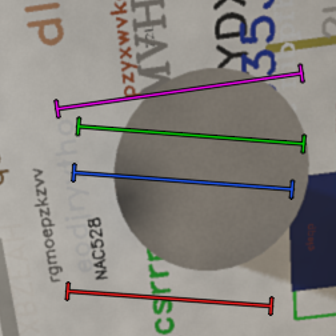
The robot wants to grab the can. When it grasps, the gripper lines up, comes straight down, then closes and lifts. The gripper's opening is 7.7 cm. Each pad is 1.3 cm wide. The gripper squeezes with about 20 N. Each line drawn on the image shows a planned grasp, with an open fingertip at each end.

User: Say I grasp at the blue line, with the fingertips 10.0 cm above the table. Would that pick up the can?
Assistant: Yes.
